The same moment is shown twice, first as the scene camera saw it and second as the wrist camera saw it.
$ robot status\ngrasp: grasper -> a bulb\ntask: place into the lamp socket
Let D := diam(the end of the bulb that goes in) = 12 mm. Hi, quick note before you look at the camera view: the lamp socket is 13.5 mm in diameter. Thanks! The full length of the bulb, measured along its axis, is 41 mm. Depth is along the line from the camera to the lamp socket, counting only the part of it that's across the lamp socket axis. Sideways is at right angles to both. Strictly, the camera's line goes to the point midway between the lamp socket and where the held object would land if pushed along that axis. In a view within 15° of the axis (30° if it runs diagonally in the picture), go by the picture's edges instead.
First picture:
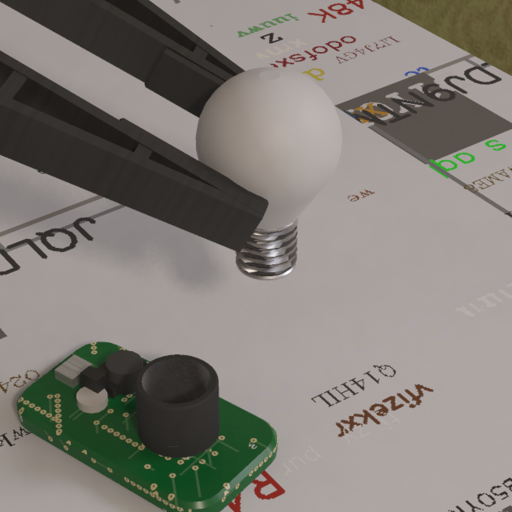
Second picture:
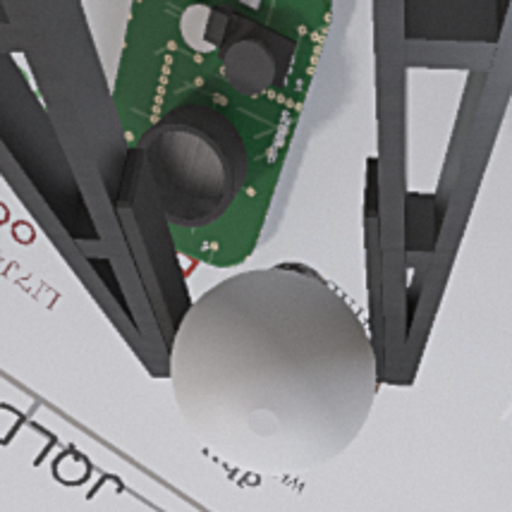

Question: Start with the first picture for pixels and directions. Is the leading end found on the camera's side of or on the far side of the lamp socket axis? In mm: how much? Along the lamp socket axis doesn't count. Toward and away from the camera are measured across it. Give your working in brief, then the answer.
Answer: The first picture: leading end at (266, 264), lamp socket at (176, 380)
The second picture: leading end at (294, 297), lamp socket at (183, 176)
Let g be the gap along the axis, d the offset away from the first picture's camera, and s the offset to the right in the first picture
s ≈ 17.7 mm
In the first picture it looks 21.7 mm out along the axis: 0.75 g + 0.66 d - 0.03 s = 21.7
In the second picture it looks 1.4 mm out along the axis: 0.34 g - 0.82 d + 0.46 s = 1.4
Solving: g = 16.4 mm, d = 15.0 mm
Answer: 15.0 mm to the far side

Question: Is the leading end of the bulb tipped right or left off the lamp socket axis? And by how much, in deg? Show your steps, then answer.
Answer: Leading end at (266, 264)
30 mm back along its center line: (268, 128)
If it were straight, that would be at (267, 131)
The difference has a component of 1.5 px right
At about 5.56 px/mm, that's 1.5 / 5.56 = 0.3 mm
Its rear end leans asin(0.3 / 30) = 1° that way, so its leading end points left
Answer: 1° left

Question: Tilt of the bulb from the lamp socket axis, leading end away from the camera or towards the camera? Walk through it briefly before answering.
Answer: Leading end at (266, 264)
30 mm back along its center line: (268, 128)
If it were straight, that would be at (267, 131)
The difference has a component of 2.9 px away from the camera
At about 2.86 px/mm, that's 2.9 / 2.86 = 1.0 mm
Its rear end leans asin(1.0 / 30) = 2° that way, so its leading end points towards the camera
Answer: towards
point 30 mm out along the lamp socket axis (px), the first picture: (171, 255)
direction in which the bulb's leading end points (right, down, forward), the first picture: [0.06, 0.81, 0.59]
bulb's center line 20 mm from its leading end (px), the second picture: (281, 351)
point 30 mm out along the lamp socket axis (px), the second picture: (132, 235)
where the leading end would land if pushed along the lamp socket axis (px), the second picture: (307, 262)
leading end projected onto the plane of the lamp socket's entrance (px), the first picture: (265, 329)

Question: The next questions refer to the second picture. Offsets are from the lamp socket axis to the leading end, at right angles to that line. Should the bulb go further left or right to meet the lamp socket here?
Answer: left

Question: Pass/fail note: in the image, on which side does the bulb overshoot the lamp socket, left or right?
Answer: Right
